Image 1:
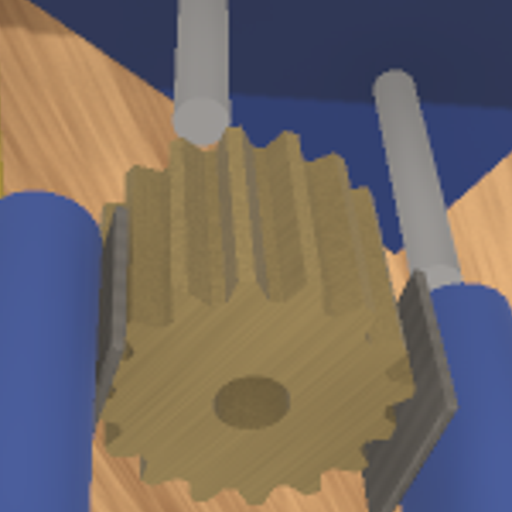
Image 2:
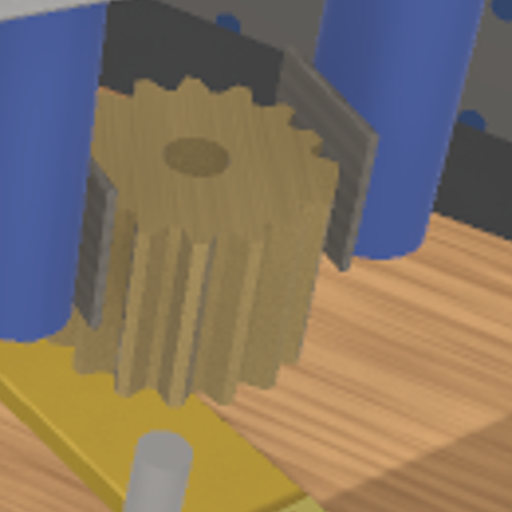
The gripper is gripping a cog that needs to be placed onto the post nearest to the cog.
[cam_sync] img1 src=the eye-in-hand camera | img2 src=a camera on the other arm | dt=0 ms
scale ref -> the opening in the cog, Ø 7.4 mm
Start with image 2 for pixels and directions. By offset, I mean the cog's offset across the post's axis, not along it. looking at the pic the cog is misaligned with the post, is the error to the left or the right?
to the left
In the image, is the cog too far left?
Yes
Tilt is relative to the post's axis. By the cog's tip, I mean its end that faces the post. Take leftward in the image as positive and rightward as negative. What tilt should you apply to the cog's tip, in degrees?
2°
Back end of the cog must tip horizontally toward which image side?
Right
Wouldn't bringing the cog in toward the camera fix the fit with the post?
No
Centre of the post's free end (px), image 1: (201, 122)
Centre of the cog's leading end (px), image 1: (238, 244)
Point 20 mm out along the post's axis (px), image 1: (199, 221)
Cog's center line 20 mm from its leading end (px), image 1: (249, 376)
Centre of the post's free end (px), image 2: (164, 450)
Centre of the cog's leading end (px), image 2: (171, 317)
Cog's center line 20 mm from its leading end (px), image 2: (192, 182)
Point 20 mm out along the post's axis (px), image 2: (190, 331)
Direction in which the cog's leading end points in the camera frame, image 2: [0.00, 0.78, 0.63]
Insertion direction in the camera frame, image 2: [-0.03, 0.78, 0.62]
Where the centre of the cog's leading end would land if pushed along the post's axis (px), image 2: (141, 464)
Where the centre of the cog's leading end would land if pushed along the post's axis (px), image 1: (235, 120)
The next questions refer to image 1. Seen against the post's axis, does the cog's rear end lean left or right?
Right
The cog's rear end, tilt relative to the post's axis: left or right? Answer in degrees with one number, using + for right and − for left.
2
